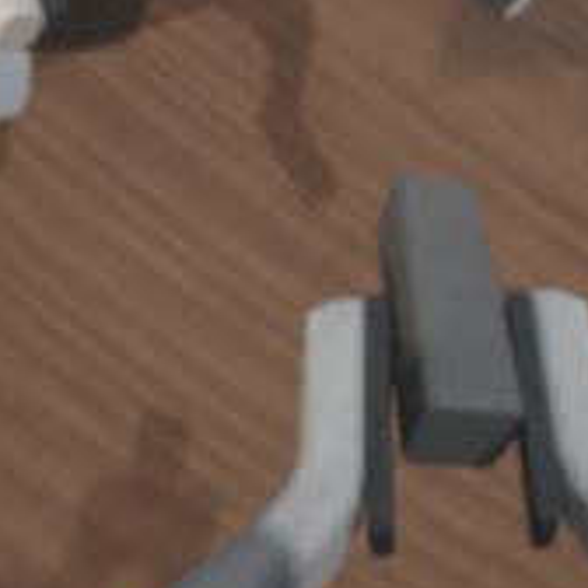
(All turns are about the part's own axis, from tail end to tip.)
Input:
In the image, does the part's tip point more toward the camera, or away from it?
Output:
away

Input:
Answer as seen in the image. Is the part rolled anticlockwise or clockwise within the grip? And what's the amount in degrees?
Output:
clockwise, 18.6°

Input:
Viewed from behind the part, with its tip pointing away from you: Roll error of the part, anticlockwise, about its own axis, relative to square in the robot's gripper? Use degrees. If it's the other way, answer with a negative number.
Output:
-18.6

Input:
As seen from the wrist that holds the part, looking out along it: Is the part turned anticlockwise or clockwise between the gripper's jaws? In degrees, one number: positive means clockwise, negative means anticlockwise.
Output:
18.6
